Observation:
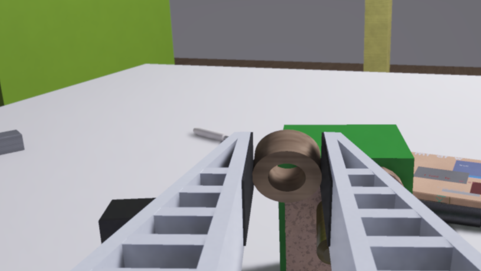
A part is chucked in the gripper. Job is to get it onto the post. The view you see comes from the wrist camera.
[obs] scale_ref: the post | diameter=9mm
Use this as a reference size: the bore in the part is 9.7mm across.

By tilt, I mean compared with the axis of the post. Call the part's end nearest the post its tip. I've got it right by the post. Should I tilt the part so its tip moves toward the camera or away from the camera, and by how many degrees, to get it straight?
Tip away from the camera, 20.0°
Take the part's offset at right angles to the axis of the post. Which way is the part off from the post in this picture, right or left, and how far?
Left, 13.1 mm
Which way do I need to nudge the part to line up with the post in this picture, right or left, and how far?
Right, 13.1 mm
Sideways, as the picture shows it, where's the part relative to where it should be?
Too far left
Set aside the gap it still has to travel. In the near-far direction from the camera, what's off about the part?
It's too near the camera.
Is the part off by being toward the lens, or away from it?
Toward the lens, 35.1 mm.
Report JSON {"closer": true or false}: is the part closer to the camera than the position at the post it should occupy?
{"closer": true}
